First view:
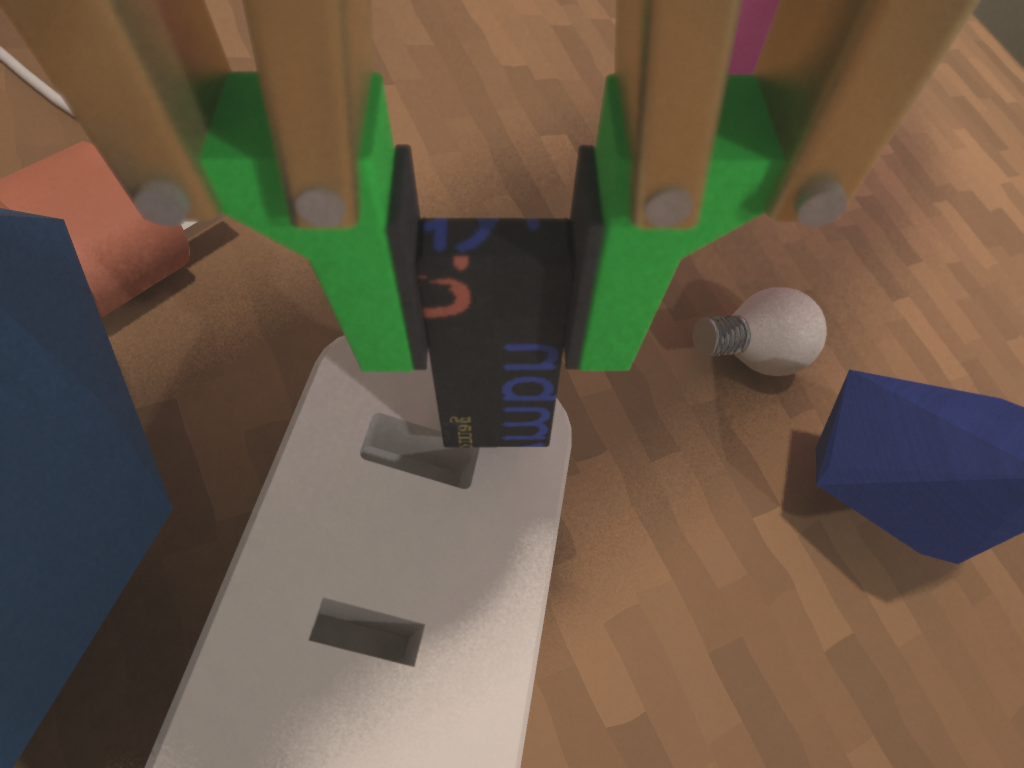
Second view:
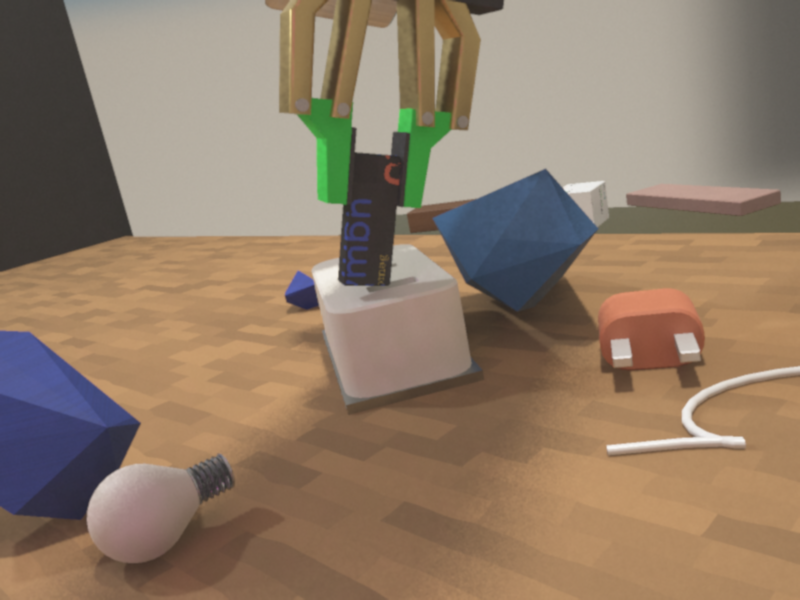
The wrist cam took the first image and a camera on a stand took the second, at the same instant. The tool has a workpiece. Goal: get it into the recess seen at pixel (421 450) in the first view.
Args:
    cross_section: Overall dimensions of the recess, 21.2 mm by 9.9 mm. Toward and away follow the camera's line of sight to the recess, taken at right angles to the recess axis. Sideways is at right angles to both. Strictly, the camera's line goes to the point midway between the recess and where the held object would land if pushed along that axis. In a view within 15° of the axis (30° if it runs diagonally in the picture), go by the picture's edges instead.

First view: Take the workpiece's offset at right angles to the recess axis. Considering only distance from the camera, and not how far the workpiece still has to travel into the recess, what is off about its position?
It is too far from the camera

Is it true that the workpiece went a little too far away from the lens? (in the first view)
Yes

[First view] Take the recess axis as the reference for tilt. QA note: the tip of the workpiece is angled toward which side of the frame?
Right

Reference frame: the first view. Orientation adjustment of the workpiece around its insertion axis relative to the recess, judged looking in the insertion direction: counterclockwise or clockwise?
clockwise

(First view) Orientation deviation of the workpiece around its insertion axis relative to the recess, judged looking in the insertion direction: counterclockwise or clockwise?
counterclockwise

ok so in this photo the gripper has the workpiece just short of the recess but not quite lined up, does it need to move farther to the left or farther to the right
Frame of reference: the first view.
farther to the left

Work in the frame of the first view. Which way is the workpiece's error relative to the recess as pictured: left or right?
Right
